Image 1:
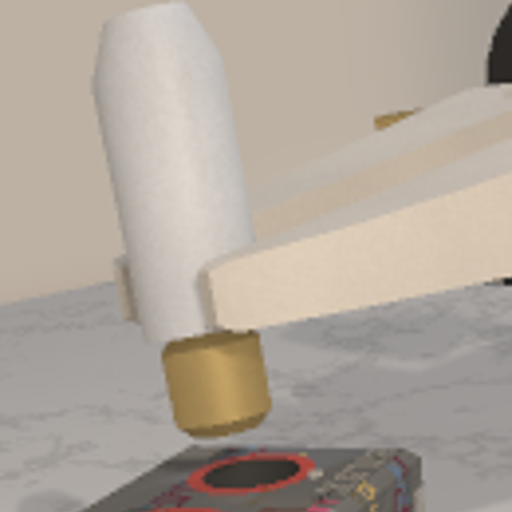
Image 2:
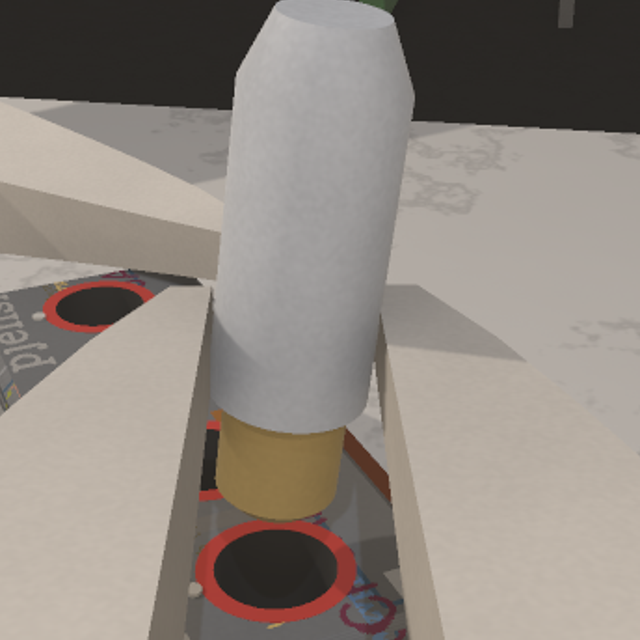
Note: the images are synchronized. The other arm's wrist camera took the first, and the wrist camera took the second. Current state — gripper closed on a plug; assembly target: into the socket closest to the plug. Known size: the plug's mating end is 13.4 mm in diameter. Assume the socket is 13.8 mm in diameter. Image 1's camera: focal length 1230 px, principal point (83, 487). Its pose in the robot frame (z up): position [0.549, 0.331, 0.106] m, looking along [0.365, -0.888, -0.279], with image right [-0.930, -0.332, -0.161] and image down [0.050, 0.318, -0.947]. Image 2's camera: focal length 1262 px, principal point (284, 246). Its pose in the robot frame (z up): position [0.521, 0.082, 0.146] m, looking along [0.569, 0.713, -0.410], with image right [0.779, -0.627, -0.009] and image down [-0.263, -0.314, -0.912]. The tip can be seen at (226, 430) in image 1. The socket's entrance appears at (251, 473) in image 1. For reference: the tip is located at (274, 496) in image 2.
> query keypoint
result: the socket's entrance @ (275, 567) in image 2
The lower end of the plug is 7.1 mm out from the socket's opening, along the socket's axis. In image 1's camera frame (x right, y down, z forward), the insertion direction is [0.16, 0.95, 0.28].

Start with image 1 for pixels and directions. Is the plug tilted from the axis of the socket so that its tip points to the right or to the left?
right
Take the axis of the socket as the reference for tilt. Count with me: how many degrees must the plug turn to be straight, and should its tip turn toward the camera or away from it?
6 degrees, away from the camera.
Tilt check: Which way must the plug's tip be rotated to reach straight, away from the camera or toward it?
The tip must be rotated 6° away from the camera.
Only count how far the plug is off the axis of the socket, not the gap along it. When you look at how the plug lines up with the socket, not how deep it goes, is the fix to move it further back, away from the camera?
Yes
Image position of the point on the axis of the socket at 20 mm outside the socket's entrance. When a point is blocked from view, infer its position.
(232, 331)
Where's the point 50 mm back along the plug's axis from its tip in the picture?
(152, 52)
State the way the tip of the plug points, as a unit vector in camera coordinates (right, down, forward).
[0.21, 0.96, 0.18]
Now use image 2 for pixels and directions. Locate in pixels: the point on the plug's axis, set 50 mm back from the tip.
(328, 60)
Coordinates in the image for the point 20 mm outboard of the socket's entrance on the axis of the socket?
(273, 412)
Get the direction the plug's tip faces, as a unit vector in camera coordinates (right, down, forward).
[-0.11, 0.90, 0.42]
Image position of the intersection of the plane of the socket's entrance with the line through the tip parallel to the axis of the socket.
(274, 548)
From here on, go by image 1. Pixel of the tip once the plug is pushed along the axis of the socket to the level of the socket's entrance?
(233, 480)
